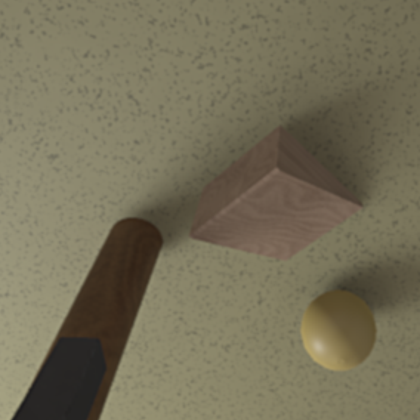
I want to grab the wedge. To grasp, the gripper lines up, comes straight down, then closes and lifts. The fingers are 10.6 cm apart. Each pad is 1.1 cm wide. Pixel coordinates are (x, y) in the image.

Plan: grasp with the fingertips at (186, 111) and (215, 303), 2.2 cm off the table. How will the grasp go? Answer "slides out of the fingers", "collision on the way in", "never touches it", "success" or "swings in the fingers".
slides out of the fingers
